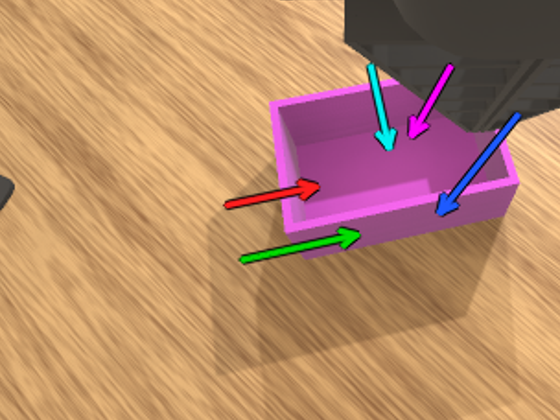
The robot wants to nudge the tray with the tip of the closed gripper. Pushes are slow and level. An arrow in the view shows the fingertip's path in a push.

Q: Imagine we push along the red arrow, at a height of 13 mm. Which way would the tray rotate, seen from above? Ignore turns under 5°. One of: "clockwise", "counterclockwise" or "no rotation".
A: no rotation
